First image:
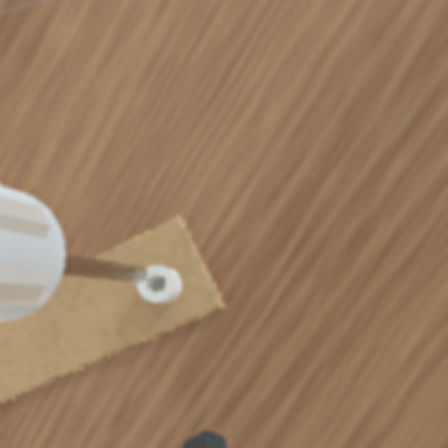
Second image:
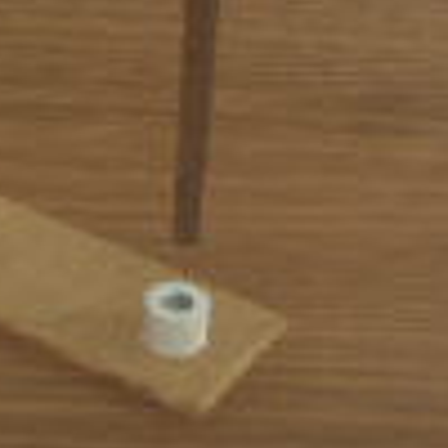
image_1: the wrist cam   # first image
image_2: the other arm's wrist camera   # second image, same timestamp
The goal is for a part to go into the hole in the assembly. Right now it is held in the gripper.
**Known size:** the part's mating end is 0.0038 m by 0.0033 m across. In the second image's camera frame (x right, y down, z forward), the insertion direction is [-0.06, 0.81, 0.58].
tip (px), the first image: (140, 274)
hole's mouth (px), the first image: (156, 283)
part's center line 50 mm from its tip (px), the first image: (60, 264)
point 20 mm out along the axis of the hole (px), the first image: (128, 274)
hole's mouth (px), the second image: (177, 301)
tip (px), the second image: (186, 240)
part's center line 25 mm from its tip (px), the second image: (198, 58)
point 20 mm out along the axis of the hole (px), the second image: (192, 162)
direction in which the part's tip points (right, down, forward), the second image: [-0.02, 0.79, 0.62]
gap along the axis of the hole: 8.2 mm
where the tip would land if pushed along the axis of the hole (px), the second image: (180, 294)
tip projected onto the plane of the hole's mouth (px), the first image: (151, 278)
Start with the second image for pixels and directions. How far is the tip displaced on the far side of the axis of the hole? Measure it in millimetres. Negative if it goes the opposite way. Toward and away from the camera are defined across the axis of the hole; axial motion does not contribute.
1.6
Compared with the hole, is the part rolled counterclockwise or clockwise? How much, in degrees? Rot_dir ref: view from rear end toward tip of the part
Unclear from this view: probably between 13° clockwise and 21° counterclockwise. I'd look again from closer, or from another side.
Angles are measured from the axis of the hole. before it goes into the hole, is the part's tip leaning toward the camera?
no
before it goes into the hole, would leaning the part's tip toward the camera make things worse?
no
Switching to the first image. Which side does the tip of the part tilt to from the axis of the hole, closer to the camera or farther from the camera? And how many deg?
farther, 2°
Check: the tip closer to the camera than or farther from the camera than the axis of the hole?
farther
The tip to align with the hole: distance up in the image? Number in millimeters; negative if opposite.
-0.7
